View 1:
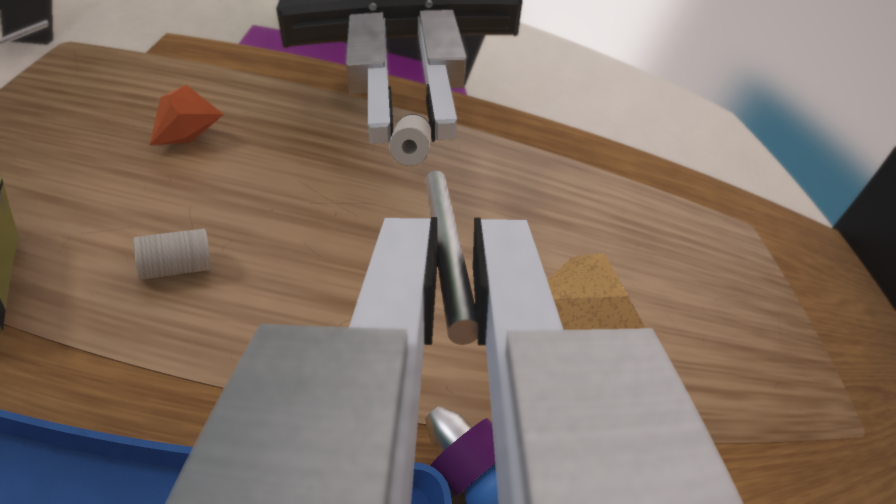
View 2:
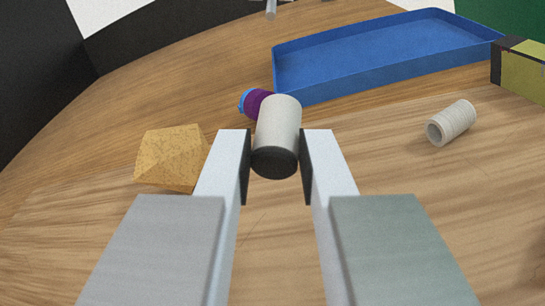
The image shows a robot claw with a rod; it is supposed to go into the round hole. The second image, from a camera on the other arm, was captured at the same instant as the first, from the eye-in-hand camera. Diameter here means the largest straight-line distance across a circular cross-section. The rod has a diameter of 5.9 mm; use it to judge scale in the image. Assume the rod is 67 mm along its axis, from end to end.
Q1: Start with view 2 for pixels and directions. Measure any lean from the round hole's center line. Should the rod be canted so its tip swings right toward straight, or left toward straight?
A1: Left
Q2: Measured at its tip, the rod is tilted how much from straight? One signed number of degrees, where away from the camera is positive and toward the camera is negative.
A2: -5.6°
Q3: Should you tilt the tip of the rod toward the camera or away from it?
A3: away
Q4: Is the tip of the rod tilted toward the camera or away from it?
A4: toward
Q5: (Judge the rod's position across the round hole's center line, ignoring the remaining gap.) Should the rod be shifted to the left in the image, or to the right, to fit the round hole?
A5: It should be shifted to the right.
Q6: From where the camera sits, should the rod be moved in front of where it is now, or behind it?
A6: behind
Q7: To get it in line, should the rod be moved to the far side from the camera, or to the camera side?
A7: To the far side from the camera, 5 mm.
